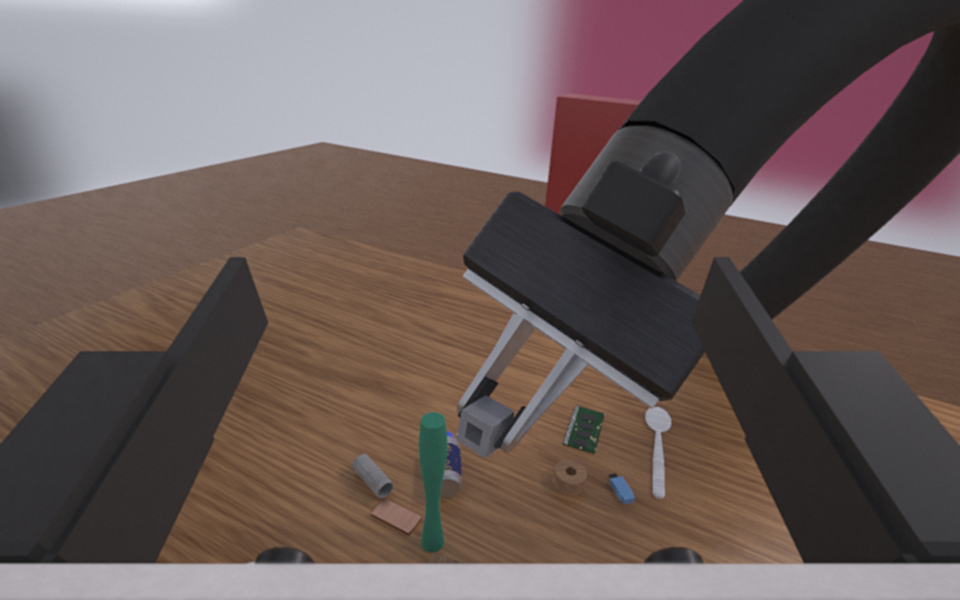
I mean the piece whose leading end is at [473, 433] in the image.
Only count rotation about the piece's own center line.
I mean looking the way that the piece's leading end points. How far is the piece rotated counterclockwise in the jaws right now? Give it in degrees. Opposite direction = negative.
-11.6
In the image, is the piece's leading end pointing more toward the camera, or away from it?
toward
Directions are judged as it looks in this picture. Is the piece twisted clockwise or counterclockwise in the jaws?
counterclockwise
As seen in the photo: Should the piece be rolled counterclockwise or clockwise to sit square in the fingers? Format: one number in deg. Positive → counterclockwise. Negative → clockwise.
-11.6
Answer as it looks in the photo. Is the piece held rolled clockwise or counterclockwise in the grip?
counterclockwise
